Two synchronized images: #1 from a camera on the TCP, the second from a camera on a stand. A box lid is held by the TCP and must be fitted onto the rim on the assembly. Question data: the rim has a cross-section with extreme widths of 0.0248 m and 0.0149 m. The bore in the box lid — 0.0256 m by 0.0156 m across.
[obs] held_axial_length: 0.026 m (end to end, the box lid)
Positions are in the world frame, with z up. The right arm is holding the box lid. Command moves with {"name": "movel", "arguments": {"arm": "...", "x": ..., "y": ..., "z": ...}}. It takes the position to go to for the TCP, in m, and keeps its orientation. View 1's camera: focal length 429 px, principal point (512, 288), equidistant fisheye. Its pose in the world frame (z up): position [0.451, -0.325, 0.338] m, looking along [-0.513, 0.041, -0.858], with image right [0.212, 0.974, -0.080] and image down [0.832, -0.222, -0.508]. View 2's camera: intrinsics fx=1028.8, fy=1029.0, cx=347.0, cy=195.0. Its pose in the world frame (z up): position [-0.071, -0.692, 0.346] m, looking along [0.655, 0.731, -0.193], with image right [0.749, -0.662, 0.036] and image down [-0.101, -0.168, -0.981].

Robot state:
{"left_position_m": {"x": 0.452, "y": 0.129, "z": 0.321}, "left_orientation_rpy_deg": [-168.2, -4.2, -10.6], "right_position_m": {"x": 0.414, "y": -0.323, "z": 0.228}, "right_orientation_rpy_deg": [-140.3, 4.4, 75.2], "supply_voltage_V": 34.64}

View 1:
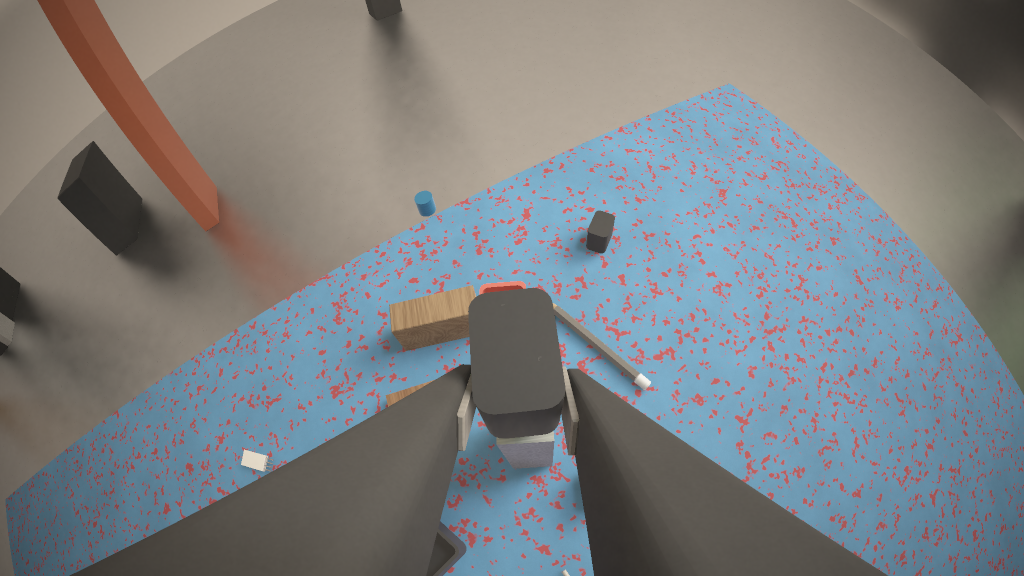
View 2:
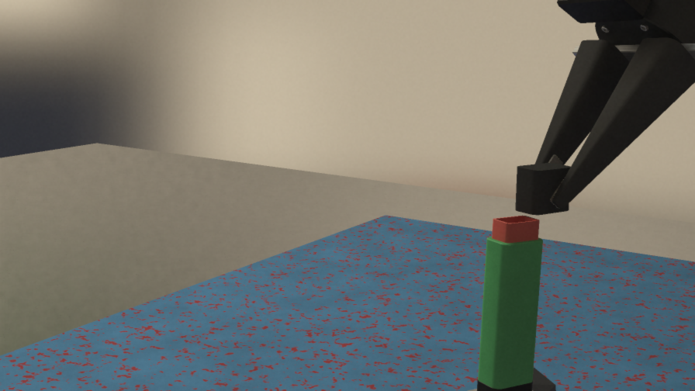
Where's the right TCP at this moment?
{"x": 0.414, "y": -0.323, "z": 0.228}

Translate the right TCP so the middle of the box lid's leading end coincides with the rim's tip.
{"name": "movel", "arguments": {"arm": "right", "x": 0.391, "y": -0.323, "z": 0.225}}

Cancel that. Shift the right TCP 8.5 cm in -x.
{"name": "movel", "arguments": {"arm": "right", "x": 0.329, "y": -0.323, "z": 0.228}}
